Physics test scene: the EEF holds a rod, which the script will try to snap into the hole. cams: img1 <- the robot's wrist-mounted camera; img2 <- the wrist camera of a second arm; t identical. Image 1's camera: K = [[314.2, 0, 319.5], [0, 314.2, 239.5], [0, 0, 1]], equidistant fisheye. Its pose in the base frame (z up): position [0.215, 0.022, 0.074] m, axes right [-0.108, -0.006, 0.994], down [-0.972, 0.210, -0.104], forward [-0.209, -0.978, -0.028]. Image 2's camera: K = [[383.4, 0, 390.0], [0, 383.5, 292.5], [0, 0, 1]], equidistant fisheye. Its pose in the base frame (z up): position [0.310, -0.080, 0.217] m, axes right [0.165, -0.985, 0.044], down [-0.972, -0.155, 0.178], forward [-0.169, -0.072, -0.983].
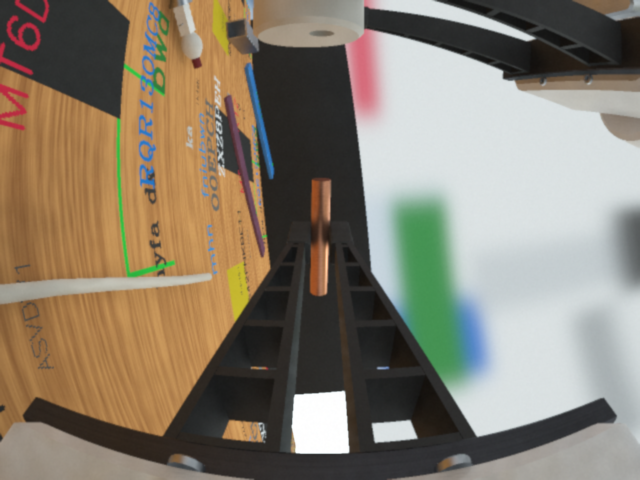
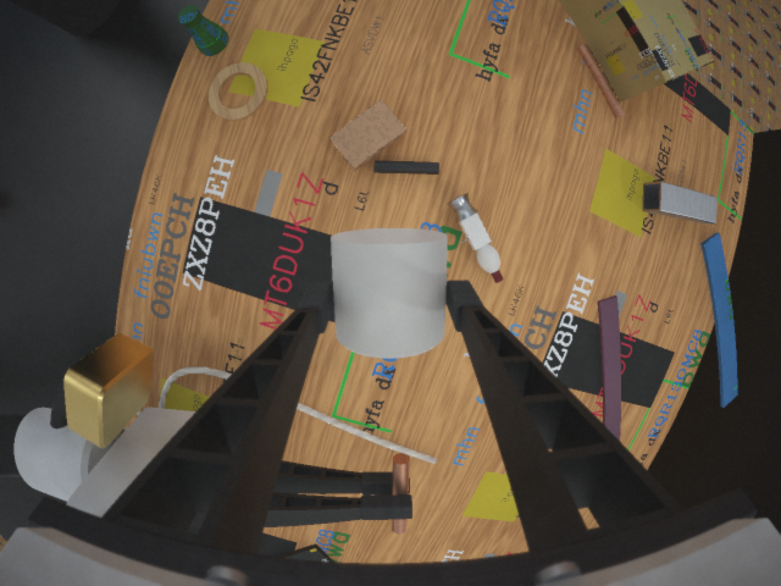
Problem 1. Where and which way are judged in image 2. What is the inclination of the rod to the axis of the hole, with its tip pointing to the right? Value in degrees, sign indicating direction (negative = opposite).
0.8

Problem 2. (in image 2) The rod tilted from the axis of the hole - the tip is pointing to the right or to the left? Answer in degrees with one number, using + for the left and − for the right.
-0.8

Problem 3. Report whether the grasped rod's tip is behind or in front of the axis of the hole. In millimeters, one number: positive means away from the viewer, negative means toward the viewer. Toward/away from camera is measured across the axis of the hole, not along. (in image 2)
0.2

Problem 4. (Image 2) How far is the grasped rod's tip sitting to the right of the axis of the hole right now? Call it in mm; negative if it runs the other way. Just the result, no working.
9.0

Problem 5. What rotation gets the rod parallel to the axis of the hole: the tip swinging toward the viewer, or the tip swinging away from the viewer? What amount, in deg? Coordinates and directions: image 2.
away, 1.2°
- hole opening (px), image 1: (321, 33)
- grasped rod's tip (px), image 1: (321, 179)
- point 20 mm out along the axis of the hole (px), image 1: (321, 85)
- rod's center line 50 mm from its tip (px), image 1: (318, 286)
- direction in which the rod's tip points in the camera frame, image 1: [0.02, -0.93, -0.37]
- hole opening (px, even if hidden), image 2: (377, 342)
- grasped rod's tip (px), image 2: (401, 458)
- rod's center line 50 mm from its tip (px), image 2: (399, 525)
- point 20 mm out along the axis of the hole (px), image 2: (378, 388)
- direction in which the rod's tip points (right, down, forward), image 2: [0.00, -0.95, -0.30]
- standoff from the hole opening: 57.6 mm
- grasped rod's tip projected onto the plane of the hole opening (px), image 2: (401, 341)
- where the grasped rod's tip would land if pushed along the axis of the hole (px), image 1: (321, 39)

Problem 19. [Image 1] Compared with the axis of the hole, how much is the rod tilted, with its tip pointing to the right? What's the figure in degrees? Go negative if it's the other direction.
1.2
